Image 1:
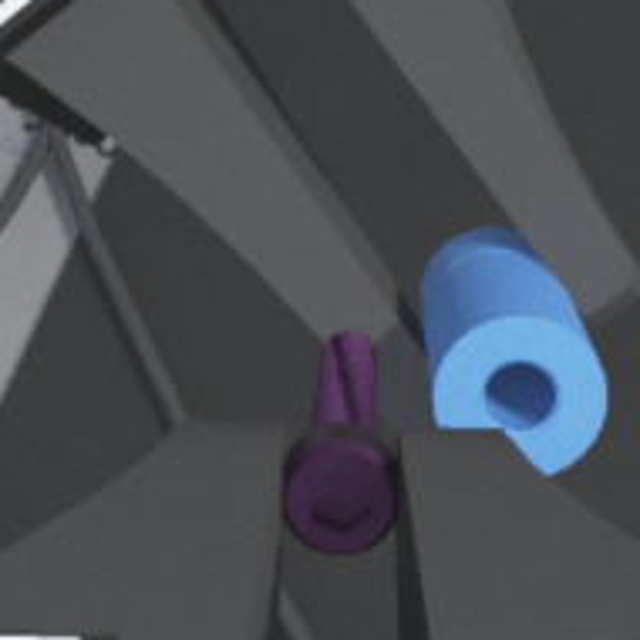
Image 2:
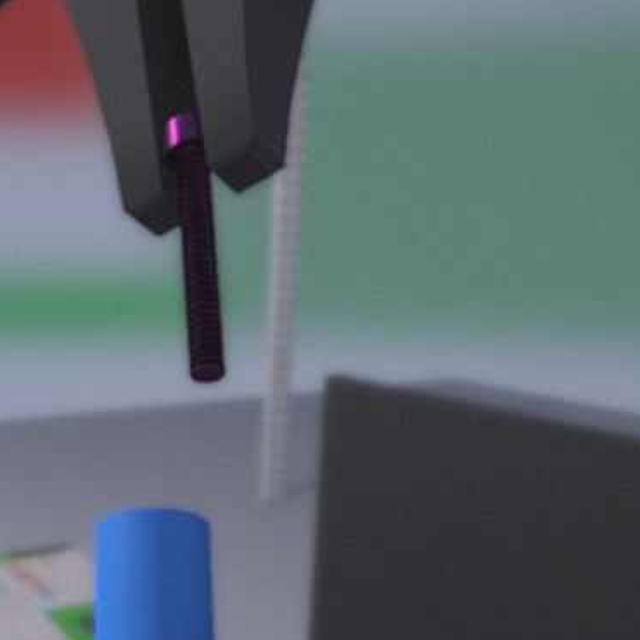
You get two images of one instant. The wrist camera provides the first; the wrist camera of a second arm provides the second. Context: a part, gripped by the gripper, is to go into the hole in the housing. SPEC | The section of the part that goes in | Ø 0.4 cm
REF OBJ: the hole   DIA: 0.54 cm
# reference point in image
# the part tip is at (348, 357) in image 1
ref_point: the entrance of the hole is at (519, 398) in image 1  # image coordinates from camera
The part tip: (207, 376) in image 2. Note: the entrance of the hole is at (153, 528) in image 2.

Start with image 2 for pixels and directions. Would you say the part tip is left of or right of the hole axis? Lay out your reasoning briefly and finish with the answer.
Tip at (207, 376), hole at (153, 528)
Gap along the axis ≈ 11.6 mm
Pushed straight in, it lands at (212, 480)
Its miss has a component of 60.3 px right
Scale that way ≈ 9.6 px/mm
Offset = 60.3 / 9.6 = 6.3 mm
Answer: Right

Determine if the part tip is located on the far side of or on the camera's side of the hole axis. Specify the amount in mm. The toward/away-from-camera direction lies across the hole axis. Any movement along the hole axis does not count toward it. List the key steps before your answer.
Image 2: tip at (207, 376), hole at (153, 528)
Image 1: tip at (348, 357), hole at (519, 398)
Let g be the gap along the axis, d the offset away from image 2's camera, and s the offset to the right in image 2
s ≈ 6.3 mm
In image 2 it looks 15.4 mm out along the axis: 0.94 g - 0.35 d + 0.01 s = 15.4
In image 1 it looks -5.5 mm out along the axis: 0.33 g + 0.88 d + 0.33 s = -5.5
Solving: g = 11.5 mm, d = -12.9 mm
Answer: Camera's side, 12.9 mm

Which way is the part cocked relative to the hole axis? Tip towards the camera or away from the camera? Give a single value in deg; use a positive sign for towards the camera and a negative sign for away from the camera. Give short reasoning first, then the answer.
Tip at (207, 376)
30 mm back along its center line: (191, 132)
If it were straight, that would be at (198, 143)
The difference has a component of 11.8 px towards the camera
At about 6.65 px/mm, that's 11.8 / 6.65 = 1.8 mm
Its back end leans asin(1.8 / 30) = 3° that way, so its tip points away from the camera
Answer: -3

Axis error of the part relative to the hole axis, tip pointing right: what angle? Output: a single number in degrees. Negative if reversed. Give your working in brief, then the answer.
Tip at (207, 376)
30 mm back along its center line: (191, 132)
If it were straight, that would be at (198, 143)
The difference has a component of 7.1 px left
At about 8.94 px/mm, that's 7.1 / 8.94 = 0.8 mm
Its back end leans asin(0.8 / 30) = 2° that way, so its tip points right
Answer: 2
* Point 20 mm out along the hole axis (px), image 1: (548, 501)
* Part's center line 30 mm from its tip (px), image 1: (339, 498)
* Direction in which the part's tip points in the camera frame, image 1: [0.08, -0.14, 0.99]
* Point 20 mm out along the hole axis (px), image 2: (150, 371)
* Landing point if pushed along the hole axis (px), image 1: (349, 309)
